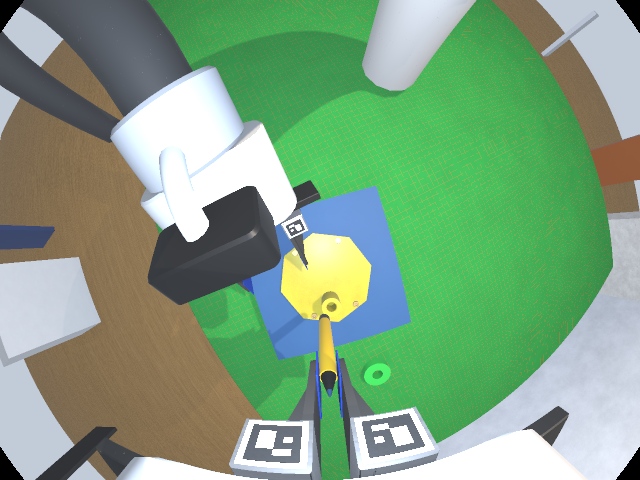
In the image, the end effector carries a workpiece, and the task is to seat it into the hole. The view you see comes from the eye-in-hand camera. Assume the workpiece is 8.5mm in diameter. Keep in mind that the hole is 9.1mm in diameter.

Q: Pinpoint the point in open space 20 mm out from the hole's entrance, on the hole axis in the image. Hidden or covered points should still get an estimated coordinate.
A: (332, 314)
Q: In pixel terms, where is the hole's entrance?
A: (331, 307)
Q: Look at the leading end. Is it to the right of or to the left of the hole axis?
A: left
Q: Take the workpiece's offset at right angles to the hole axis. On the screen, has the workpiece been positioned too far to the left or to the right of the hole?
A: It has been positioned too far to the left.
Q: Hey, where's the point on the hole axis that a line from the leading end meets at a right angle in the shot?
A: (333, 317)
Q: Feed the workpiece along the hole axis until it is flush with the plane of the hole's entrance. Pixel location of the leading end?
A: (323, 308)
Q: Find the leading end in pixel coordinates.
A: (324, 318)
